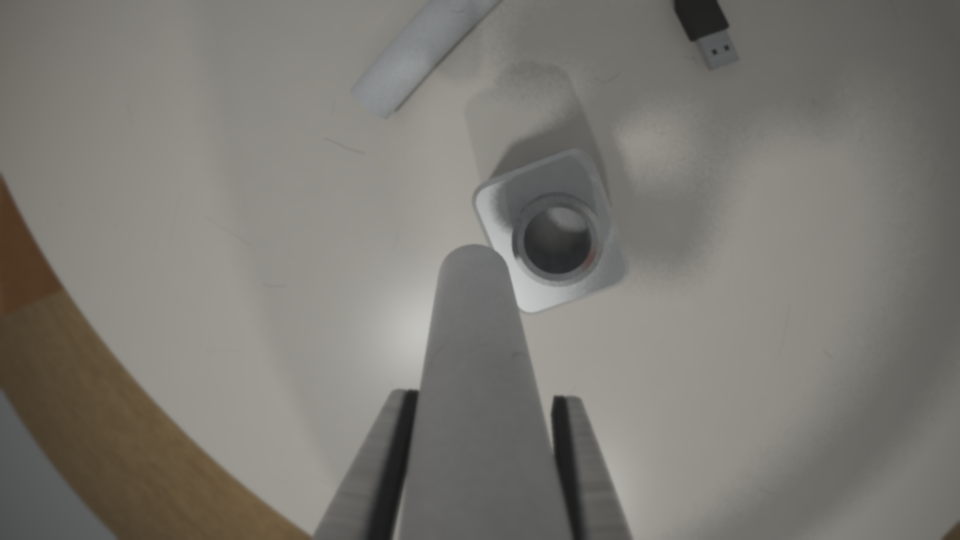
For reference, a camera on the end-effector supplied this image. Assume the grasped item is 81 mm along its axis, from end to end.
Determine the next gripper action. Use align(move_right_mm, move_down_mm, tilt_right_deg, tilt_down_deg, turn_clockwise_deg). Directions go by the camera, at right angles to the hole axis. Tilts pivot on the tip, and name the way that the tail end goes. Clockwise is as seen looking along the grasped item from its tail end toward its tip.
align(19.9, -5.5, -10, -5, 0)
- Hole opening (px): (557, 242)
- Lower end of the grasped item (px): (474, 278)
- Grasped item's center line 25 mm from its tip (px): (476, 330)
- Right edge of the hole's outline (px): (592, 244)
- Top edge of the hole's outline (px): (559, 208)
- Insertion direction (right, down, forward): [0.15, -0.29, 0.95]
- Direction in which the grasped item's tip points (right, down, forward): [-0.03, -0.36, 0.93]
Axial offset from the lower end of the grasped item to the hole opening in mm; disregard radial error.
Hard to tell when looking along the axis: roughly 15 to 28 mm. A look from the side would settle it.
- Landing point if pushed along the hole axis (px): (484, 259)
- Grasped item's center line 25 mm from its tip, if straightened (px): (451, 319)
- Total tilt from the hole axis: 11°
